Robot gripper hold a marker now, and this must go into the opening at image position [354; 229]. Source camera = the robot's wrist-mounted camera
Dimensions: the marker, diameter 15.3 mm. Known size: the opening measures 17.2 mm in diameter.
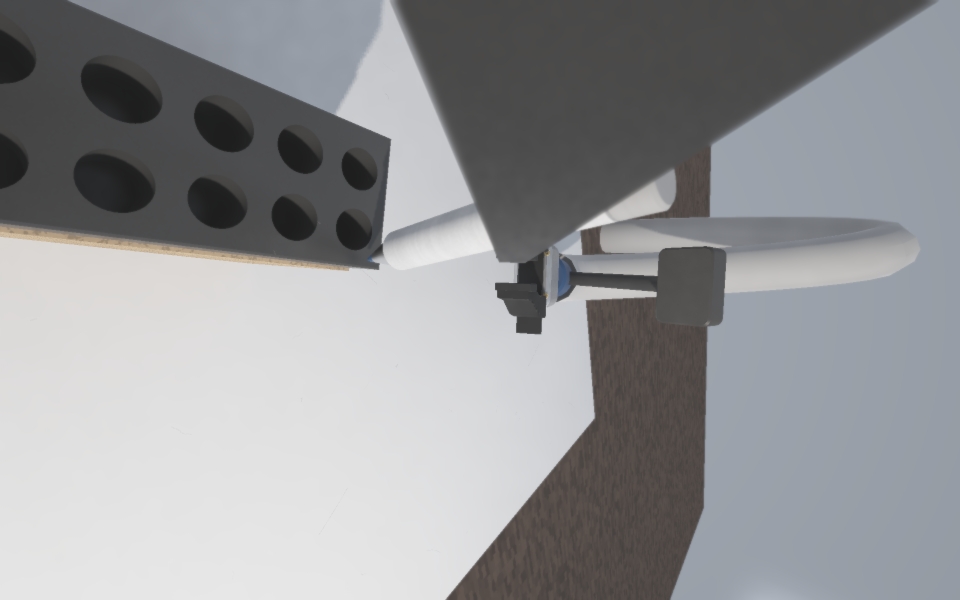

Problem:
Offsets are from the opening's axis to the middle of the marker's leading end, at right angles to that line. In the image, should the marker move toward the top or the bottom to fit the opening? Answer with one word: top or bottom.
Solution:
top
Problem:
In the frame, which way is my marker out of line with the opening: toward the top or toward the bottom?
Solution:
bottom
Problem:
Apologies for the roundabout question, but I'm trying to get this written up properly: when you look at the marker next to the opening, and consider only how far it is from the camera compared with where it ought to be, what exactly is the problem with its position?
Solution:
It's too far from the camera
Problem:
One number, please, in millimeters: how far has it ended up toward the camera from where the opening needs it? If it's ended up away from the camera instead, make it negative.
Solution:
-3.9 mm
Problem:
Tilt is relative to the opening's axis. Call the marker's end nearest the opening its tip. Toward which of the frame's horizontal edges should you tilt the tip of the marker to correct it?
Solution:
Toward the top edge
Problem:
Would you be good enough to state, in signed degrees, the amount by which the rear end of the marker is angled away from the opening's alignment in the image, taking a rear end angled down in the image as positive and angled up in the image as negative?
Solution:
-10.0°
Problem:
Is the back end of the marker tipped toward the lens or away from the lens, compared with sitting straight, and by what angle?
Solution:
Toward the lens, 3.2°
